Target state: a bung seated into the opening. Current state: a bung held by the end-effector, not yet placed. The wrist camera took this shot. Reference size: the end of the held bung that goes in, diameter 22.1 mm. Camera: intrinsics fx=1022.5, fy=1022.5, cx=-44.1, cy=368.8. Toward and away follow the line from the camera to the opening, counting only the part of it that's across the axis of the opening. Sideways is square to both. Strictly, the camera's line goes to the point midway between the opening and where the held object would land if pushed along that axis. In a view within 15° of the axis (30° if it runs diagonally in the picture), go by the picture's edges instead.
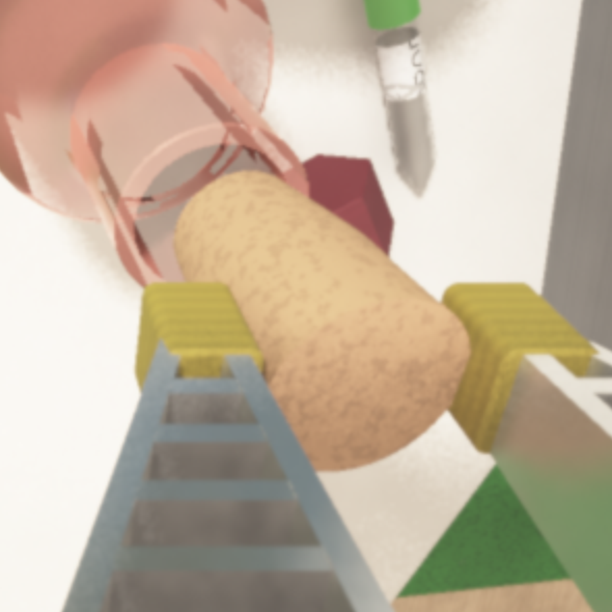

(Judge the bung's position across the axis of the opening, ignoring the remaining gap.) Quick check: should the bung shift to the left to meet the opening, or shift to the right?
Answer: It should shift to the left.
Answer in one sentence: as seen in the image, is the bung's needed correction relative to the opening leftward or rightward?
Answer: Its needed correction is leftward.
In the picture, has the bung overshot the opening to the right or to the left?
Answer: It has overshot to the right.
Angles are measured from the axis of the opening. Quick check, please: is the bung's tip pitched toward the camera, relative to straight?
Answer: Yes
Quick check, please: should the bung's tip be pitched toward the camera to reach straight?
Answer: No
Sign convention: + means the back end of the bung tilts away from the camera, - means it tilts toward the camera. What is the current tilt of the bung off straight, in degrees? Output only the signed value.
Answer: +6
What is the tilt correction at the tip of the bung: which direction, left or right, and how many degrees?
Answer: Right, 3°
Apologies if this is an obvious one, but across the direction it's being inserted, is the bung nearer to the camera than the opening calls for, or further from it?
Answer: nearer
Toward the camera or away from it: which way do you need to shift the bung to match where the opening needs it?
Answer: Away
